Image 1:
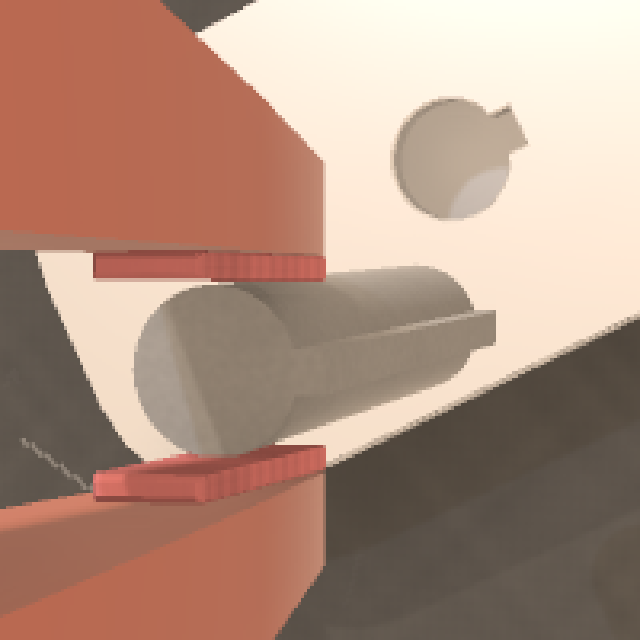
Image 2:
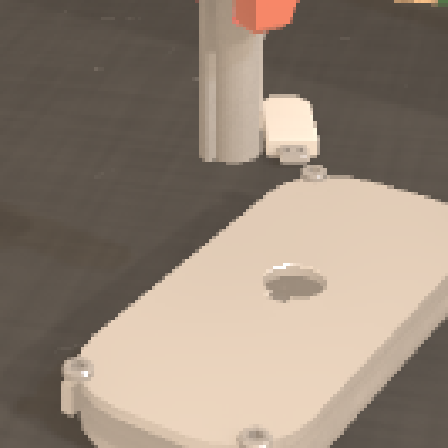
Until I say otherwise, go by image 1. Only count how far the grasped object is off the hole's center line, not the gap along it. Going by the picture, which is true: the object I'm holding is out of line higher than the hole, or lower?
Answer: lower

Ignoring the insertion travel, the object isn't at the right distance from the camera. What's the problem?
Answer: It's too close to the camera.

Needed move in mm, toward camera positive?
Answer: -6 mm

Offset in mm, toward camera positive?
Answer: 6 mm

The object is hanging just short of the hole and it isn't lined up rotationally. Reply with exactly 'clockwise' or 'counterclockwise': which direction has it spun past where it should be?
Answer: clockwise

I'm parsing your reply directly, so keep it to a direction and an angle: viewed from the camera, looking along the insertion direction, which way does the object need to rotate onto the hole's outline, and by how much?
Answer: counterclockwise 25°
